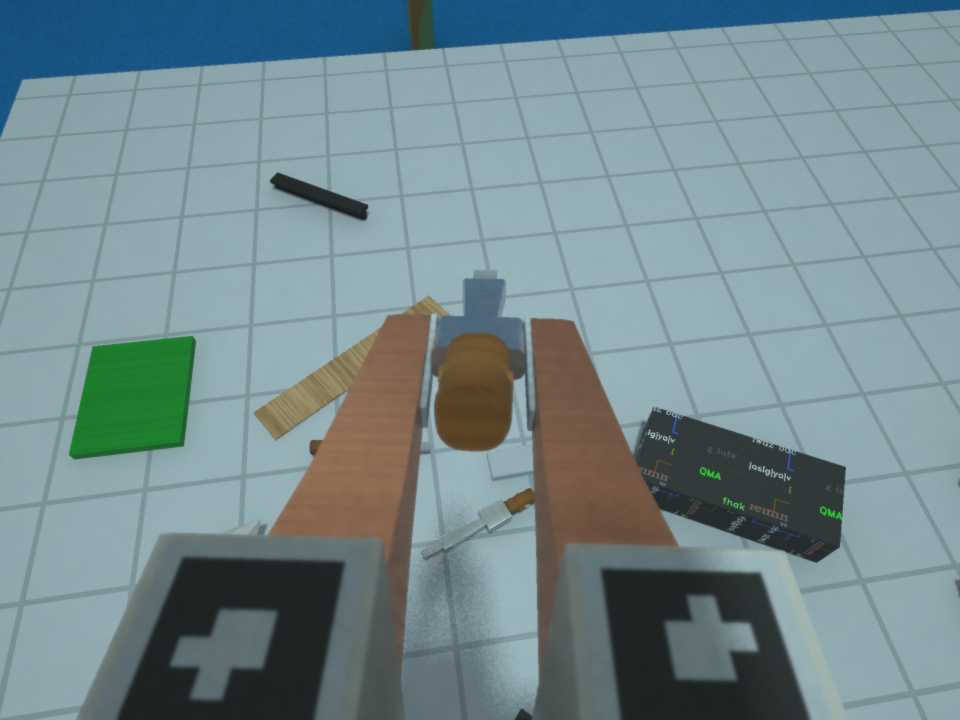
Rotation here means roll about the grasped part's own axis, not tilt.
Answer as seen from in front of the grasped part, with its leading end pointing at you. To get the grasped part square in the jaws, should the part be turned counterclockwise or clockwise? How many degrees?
1° counterclockwise
